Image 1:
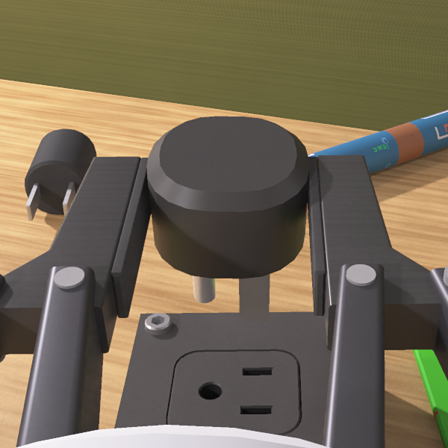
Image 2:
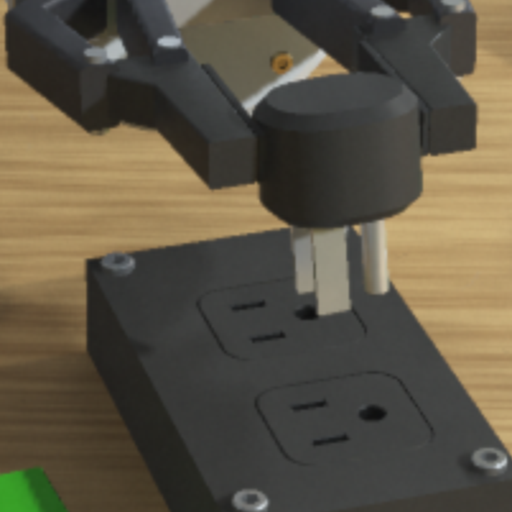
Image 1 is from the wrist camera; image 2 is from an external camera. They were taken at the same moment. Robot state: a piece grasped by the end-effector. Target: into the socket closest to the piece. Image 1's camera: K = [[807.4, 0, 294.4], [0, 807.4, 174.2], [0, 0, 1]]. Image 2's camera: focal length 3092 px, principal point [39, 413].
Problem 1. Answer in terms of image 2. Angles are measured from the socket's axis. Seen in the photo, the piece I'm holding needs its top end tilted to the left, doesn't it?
No
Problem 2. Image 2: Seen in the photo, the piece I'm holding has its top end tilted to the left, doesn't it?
Yes
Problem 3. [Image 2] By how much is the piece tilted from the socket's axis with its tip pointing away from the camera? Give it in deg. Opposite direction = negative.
-10
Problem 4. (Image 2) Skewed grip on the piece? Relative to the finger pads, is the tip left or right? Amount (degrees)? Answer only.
2° right
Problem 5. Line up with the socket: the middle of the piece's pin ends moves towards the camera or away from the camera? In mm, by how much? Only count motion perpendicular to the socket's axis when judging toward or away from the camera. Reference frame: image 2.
0.1 mm towards
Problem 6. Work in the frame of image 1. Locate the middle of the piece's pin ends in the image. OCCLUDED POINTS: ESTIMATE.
[231, 296]
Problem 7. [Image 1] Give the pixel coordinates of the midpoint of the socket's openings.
[235, 390]
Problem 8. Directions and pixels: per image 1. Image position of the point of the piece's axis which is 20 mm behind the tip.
[230, 232]
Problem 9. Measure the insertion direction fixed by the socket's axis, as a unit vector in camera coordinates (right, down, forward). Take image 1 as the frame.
[0.00, 0.87, 0.49]
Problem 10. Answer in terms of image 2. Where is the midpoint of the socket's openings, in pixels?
[343, 417]
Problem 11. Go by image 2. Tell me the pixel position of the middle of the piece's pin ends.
[347, 297]
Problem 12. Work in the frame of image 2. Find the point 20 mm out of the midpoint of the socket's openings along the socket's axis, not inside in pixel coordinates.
[346, 331]
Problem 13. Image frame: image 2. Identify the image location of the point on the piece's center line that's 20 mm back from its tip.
[341, 199]
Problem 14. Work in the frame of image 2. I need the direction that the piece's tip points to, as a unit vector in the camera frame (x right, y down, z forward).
[0.10, 0.91, 0.39]
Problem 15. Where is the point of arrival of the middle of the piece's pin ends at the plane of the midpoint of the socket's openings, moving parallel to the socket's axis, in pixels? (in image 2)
[343, 417]
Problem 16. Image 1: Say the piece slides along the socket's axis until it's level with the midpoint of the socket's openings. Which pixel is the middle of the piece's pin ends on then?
[235, 390]
